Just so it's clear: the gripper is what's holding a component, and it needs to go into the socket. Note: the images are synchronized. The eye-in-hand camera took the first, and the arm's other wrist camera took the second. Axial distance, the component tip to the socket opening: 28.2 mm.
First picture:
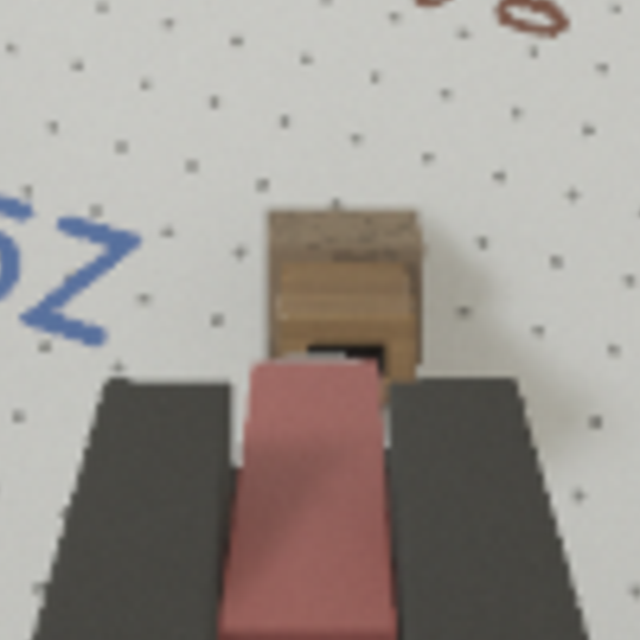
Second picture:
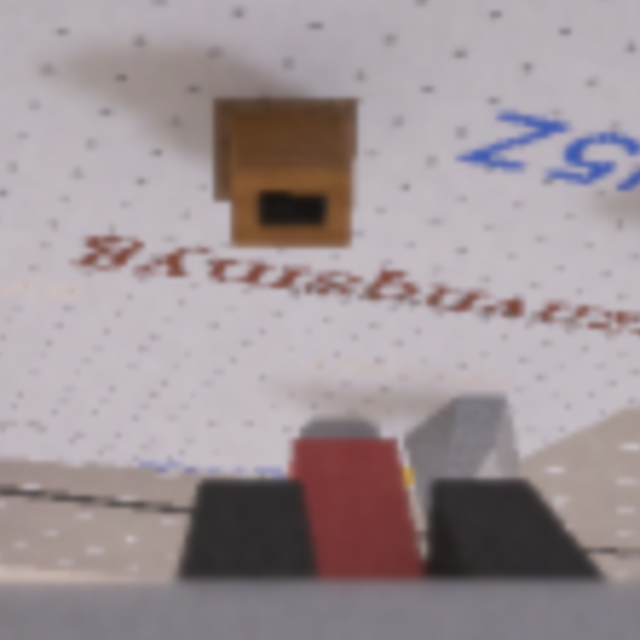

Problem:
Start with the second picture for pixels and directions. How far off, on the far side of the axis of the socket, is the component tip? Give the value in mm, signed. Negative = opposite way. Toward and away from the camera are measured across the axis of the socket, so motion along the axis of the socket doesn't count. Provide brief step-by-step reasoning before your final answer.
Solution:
The second picture: tip at (336, 427), socket at (292, 209)
The first picture: tip at (315, 370), socket at (347, 362)
Let g be the gap along the axis, d the offset away from the second picture's camera, and s the offset to the right in the second picture
s ≈ 1.7 mm
In the second picture it looks 21.7 mm out along the axis: 0.43 g + 0.9 d - 0.01 s = 21.7
In the first picture it looks 0.5 mm out along the axis: 0.37 g - 0.93 d + 0.08 s = 0.5
Solving: g = 28.0 mm, d = 10.8 mm
So: 10.8
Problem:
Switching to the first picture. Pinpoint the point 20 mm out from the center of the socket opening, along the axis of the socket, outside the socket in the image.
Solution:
(352, 442)
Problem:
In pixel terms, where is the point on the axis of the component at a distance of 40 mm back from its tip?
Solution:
(309, 604)
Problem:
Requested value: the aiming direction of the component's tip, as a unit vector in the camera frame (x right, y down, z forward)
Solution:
[0.04, -0.15, 0.99]
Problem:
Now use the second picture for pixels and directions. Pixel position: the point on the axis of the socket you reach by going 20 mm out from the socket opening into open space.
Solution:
(302, 294)
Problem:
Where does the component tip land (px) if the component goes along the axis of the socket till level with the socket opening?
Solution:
(318, 290)
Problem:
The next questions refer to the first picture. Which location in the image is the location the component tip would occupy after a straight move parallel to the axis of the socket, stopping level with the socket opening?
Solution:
(314, 265)
